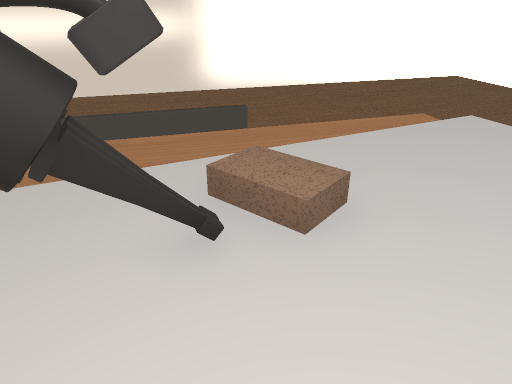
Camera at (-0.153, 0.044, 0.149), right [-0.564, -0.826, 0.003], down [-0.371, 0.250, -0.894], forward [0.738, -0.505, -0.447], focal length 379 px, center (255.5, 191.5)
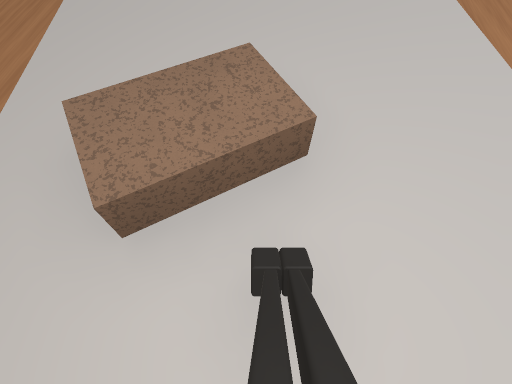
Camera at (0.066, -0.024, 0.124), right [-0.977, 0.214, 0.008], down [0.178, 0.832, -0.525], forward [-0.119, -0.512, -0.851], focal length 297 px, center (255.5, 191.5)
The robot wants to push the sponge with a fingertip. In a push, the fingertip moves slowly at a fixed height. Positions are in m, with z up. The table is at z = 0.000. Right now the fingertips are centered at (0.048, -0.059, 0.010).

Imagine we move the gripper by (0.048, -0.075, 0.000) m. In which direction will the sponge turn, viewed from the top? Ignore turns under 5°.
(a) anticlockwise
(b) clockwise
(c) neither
b

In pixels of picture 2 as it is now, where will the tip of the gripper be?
(148, 139)

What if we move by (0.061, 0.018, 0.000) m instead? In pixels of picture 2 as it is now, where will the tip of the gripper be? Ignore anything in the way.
(117, 349)
